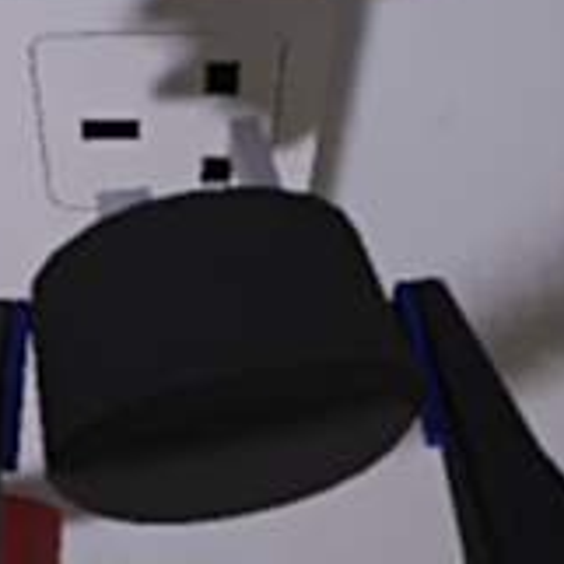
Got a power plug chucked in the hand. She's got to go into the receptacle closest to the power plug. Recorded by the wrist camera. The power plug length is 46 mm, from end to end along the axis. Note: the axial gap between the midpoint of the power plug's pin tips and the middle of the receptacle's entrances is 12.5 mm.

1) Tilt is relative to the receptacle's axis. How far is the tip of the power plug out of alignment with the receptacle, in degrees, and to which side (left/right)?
8.1 degrees, left
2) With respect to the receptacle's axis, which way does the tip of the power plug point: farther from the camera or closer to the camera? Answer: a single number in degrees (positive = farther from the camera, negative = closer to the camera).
2.3
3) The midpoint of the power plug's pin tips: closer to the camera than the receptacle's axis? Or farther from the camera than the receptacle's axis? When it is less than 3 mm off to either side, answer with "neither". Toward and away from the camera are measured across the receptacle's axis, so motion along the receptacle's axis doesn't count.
neither
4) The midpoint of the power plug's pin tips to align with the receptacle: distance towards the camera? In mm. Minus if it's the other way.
-0.2
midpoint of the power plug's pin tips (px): (173, 189)
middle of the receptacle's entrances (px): (158, 129)
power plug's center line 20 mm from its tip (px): (200, 298)
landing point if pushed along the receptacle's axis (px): (170, 128)
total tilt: 8.4°
